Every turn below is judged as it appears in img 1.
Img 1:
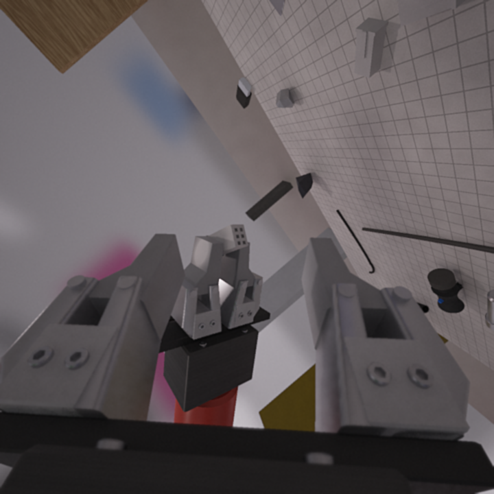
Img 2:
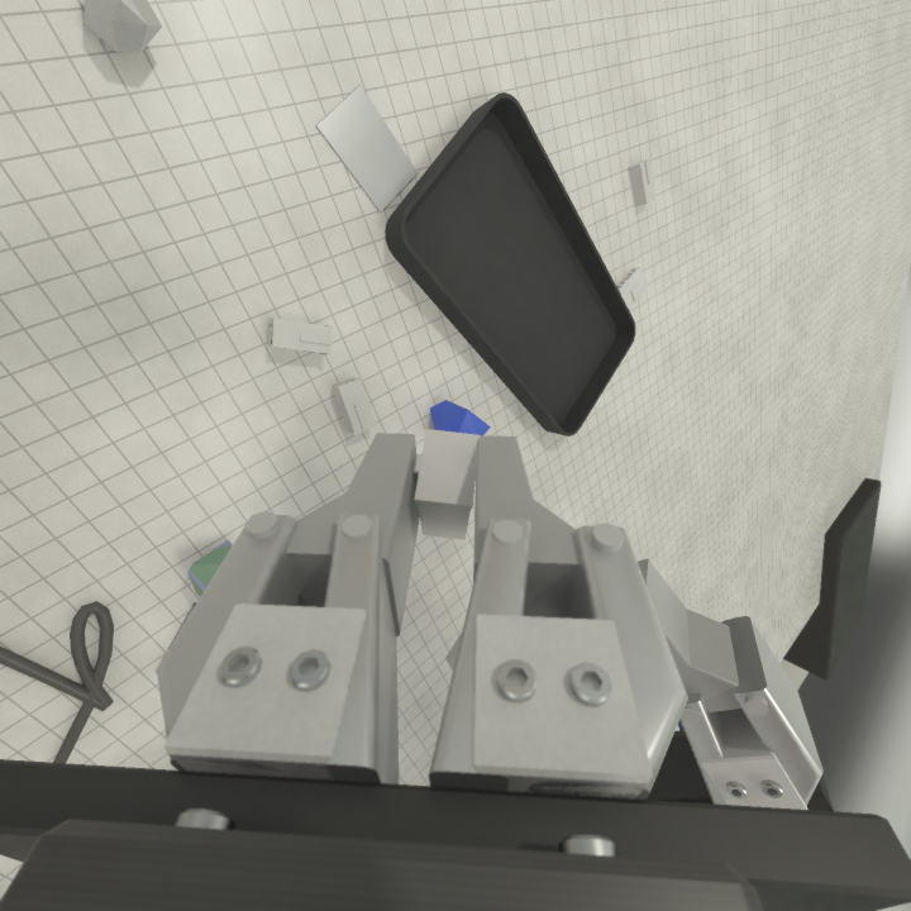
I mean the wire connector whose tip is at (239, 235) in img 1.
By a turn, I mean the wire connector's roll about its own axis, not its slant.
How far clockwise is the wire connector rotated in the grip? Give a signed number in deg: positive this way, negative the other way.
-4
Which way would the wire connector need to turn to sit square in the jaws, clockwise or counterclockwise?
Clockwise
